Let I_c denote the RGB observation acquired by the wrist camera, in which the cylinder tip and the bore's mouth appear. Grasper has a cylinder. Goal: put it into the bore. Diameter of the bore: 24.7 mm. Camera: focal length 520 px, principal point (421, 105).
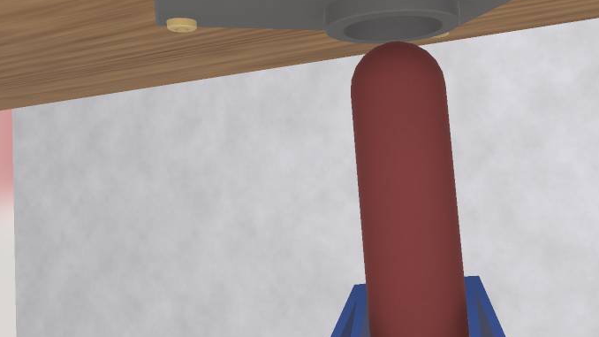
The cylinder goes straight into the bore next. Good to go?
Yes. It's lined up and straight, so guide it straight in.
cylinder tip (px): (394, 43)
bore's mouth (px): (393, 29)
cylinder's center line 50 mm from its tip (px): (412, 252)
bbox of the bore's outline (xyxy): [342, 15, 443, 40]
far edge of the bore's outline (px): (394, 39)
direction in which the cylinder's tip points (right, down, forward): [-0.09, -0.99, 0.08]
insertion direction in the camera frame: [-0.08, -0.99, 0.08]
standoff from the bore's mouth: 3.6 mm
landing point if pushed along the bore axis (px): (393, 28)
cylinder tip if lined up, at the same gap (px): (394, 43)
